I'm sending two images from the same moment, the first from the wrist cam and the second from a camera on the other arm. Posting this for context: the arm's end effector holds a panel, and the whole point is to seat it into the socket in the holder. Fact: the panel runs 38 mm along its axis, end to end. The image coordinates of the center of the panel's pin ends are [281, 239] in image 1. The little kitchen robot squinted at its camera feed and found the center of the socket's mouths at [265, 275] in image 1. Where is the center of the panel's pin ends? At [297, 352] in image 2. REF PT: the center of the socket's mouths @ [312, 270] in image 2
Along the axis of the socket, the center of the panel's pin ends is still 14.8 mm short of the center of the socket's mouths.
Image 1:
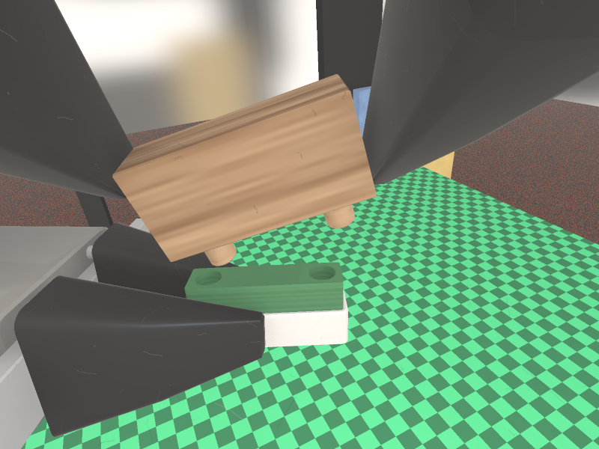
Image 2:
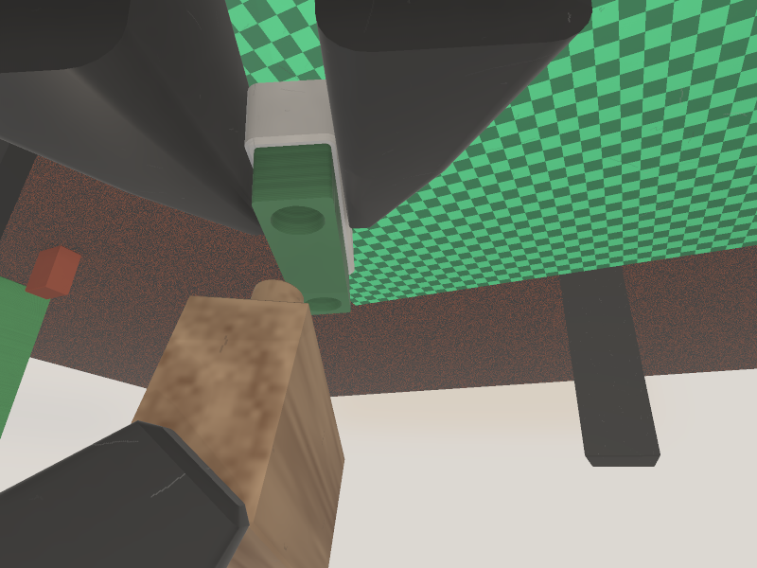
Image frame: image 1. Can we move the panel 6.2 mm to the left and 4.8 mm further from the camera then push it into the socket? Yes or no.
No. Swing the panel's rear end 17° to the right and 9° further from the camera, pivoting on its leading end. Then make that move, and push it straight in.
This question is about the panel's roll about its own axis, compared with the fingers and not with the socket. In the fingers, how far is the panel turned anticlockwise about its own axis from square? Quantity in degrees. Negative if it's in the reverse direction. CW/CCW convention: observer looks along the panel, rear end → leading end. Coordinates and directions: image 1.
+1
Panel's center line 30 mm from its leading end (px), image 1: [242, 152]
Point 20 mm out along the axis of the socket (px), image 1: [259, 219]
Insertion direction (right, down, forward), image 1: [0.05, 0.91, 0.40]
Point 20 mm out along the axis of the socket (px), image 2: [314, 367]
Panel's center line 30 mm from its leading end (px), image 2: [257, 511]
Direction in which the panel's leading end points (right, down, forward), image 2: [0.11, -0.76, 0.64]
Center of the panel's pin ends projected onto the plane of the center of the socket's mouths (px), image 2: [297, 285]
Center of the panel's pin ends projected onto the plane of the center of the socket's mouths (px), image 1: [284, 281]
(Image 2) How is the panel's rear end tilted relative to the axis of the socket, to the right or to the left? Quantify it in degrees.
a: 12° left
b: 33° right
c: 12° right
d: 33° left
a
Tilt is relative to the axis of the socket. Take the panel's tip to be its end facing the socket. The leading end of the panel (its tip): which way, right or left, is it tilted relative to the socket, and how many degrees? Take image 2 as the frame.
Right, 12°
